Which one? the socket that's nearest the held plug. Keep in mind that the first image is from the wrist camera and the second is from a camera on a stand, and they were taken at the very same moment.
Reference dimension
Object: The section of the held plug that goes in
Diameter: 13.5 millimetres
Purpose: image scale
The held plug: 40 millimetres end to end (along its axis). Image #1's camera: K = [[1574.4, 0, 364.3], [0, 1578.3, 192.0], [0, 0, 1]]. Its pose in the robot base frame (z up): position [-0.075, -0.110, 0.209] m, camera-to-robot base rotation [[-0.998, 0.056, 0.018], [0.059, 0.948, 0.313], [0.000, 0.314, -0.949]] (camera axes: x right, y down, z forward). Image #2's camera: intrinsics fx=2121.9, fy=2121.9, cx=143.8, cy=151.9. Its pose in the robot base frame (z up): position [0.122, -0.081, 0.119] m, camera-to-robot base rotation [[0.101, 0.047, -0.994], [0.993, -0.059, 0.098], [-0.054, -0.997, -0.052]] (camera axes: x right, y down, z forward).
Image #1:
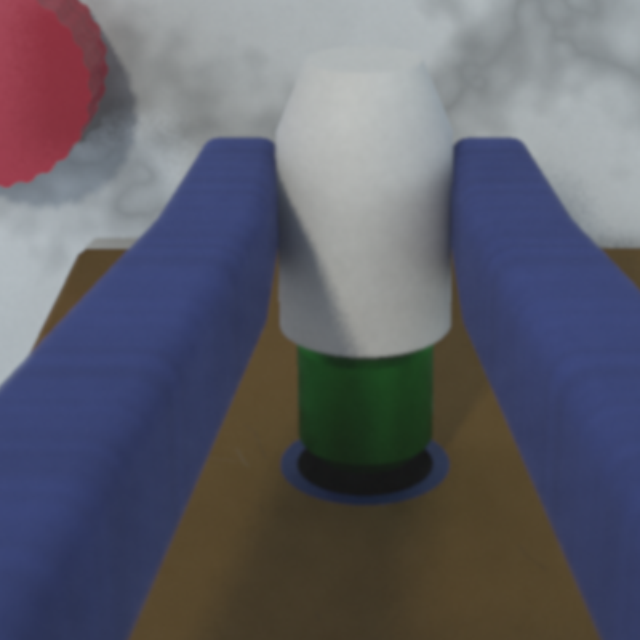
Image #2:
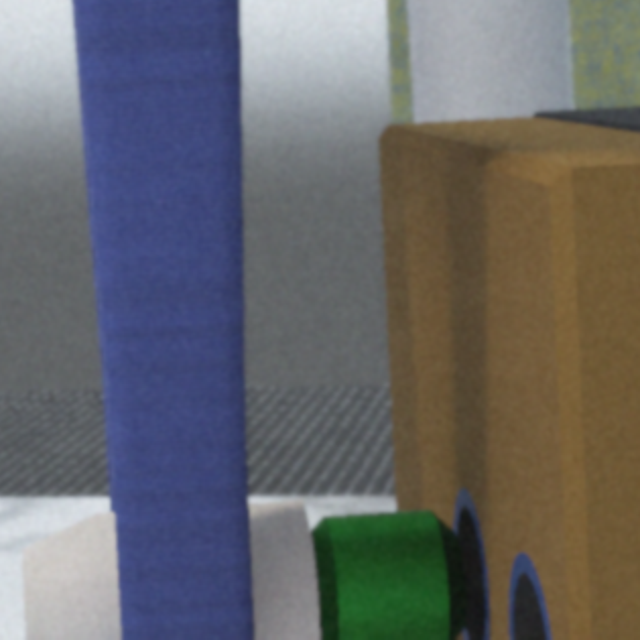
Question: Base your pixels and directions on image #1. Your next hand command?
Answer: It's lined up and straight, so push it straight in.
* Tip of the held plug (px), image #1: (365, 450)
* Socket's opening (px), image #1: (365, 462)
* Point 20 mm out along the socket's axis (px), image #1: (364, 277)
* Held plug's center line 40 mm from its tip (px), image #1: (364, 61)
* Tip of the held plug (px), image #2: (456, 580)
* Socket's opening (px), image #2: (471, 580)
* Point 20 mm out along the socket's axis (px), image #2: (257, 594)
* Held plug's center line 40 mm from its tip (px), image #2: (28, 608)
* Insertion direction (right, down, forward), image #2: [1.00, -0.06, 0.04]
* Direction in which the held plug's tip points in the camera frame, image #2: [1.00, -0.06, 0.04]
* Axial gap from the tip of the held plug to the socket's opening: 1.4 mm
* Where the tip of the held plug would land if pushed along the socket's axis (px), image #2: (471, 579)
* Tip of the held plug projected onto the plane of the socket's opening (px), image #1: (365, 462)
